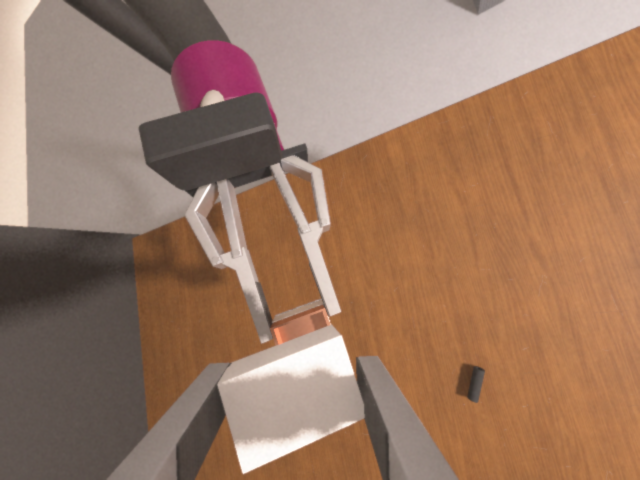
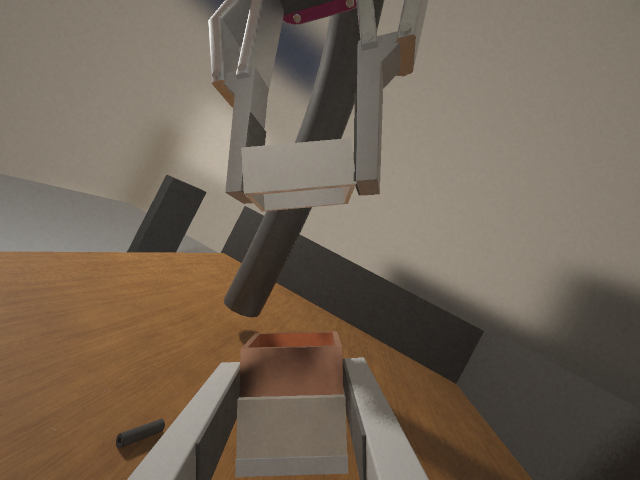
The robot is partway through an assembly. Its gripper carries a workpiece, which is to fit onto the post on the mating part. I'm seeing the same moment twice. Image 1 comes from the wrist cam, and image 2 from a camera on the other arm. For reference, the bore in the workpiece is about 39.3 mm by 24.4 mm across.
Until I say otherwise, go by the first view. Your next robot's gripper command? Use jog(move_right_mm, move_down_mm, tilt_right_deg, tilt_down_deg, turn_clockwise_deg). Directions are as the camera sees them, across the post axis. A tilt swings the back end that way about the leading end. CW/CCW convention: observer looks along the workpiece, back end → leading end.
jog(4.1, -1.4, -4, 1, -1)
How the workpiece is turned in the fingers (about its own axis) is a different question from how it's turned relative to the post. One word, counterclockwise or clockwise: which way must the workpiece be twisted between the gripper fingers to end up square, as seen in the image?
clockwise
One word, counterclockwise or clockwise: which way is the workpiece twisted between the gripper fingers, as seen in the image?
counterclockwise
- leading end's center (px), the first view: (293, 377)
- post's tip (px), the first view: (303, 335)
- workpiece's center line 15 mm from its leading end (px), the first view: (294, 394)
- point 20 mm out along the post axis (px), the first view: (303, 344)
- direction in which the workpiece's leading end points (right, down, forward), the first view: [-0.14, 0.12, 0.98]
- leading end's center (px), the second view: (302, 199)
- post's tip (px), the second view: (294, 339)
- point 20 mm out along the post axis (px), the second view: (293, 290)
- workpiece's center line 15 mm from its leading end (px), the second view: (300, 167)
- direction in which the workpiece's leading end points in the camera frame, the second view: [0.09, 0.99, -0.13]
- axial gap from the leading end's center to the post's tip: 59.5 mm
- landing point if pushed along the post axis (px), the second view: (304, 338)
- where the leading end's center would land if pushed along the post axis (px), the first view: (296, 337)
